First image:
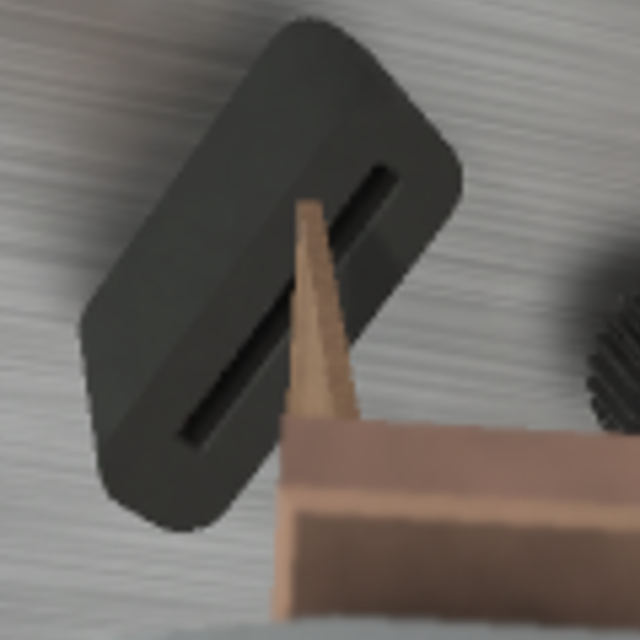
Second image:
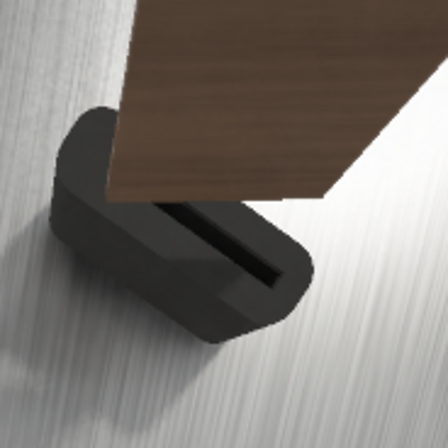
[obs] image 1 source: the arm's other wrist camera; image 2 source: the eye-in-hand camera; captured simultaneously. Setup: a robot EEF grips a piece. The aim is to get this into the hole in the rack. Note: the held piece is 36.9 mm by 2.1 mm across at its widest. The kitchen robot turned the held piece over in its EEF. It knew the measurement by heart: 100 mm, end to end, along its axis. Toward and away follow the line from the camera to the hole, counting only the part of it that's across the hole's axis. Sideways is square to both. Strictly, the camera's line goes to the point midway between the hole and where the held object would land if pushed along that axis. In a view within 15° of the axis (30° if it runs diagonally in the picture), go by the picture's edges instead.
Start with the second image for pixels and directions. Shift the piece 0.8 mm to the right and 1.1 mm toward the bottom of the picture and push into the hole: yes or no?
No. Swing the piece's tail end 2° to the right and 6° toward the bottom of the picture, pivoting on its tip. Turn it 34° clockwise, as seen from its tail end. Then make that move, and slide it straight in.
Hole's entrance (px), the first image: (287, 311)
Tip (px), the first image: (299, 374)
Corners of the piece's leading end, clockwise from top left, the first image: (299, 200), (320, 201), (300, 529), (281, 529)
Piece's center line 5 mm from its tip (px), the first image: (302, 394)
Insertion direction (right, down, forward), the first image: [-0.18, -0.50, 0.85]
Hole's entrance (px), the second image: (197, 224)
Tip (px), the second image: (212, 195)
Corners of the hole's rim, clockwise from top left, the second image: (121, 158), (281, 274), (271, 288), (111, 173)
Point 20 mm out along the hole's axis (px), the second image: (223, 195)
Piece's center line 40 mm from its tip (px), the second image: (278, 69)
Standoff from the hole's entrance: 16.0 mm
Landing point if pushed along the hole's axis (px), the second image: (193, 218)
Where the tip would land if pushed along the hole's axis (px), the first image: (276, 318)
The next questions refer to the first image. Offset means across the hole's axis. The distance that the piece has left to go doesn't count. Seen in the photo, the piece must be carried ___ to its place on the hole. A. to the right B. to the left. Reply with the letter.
A
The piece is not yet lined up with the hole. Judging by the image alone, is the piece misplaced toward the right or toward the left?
Toward the left
